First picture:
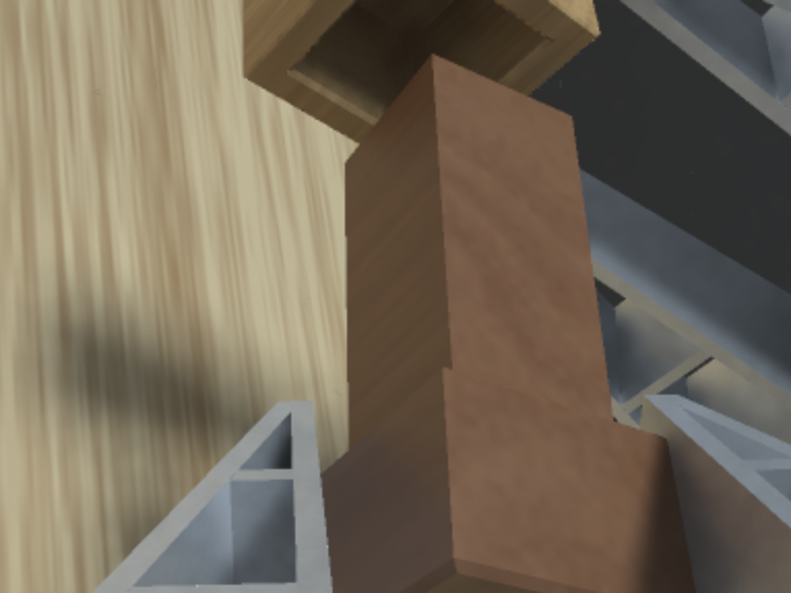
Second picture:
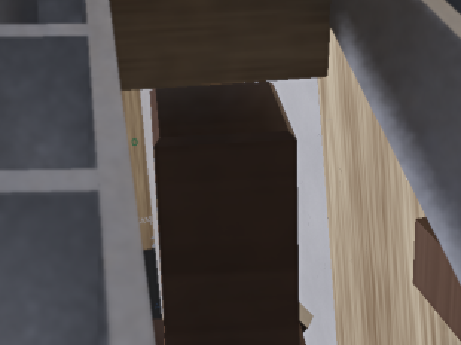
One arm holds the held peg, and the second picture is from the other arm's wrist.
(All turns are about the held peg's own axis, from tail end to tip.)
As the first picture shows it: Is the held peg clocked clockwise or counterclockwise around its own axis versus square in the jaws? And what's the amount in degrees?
clockwise, 28°

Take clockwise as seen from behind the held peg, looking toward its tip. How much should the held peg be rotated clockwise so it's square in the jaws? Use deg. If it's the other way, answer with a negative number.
-28
